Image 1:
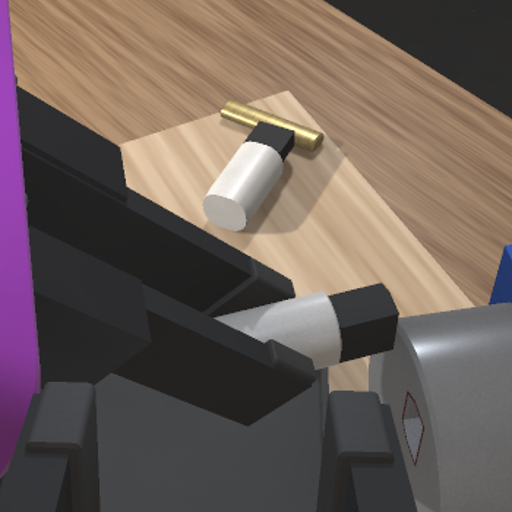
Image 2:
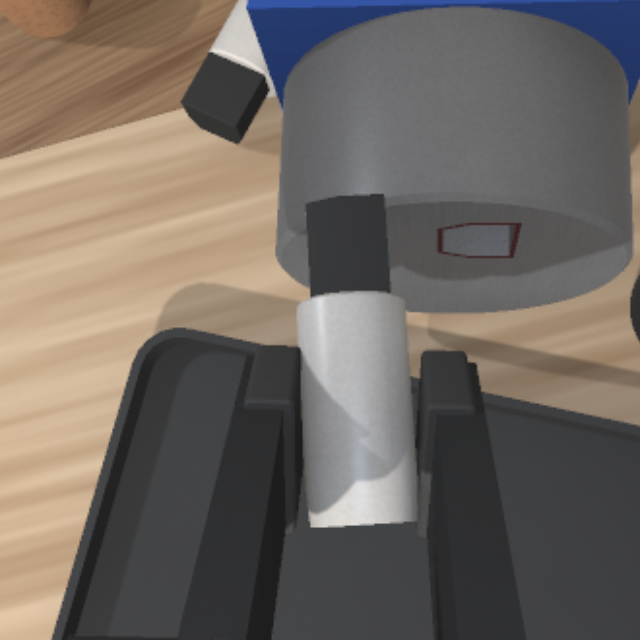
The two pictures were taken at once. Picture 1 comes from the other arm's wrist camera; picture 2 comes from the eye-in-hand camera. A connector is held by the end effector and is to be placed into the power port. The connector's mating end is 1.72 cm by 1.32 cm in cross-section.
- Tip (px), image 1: (388, 313)
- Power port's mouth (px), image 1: (412, 426)
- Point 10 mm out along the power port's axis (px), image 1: (377, 431)
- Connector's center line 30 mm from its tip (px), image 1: (285, 339)
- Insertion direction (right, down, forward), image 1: [0.99, -0.15, 0.07]
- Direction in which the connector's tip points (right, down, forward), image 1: [0.97, -0.25, 0.08]
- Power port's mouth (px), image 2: (477, 241)
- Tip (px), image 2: (345, 212)
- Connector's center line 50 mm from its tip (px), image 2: (362, 501)
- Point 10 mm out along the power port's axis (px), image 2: (477, 289)
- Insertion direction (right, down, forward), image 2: [0.03, -0.98, 0.21]
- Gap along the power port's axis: 2.9 mm
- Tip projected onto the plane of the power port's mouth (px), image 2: (345, 197)
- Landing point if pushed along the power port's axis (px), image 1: (398, 312)

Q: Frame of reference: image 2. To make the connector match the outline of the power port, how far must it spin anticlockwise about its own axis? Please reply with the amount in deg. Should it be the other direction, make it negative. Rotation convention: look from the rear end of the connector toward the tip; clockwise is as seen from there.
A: 5

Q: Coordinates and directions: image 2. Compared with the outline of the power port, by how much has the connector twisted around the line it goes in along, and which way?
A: Clockwise, 5°.

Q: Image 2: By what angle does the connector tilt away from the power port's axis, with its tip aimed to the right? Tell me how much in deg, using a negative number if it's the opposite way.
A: -5

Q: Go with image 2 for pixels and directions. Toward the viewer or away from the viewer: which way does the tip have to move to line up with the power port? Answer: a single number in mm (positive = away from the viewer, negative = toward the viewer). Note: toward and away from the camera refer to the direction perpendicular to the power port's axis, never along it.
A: 21.2

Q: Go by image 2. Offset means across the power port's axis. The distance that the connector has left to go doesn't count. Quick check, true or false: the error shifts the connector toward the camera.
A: True

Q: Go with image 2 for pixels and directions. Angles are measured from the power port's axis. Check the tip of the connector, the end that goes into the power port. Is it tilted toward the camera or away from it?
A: Toward the camera

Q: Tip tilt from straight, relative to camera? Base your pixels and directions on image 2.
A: 3° toward the camera.

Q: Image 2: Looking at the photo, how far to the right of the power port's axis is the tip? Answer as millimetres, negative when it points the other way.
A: -24.6

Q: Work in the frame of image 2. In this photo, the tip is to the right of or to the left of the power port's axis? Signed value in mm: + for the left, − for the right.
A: 24.6
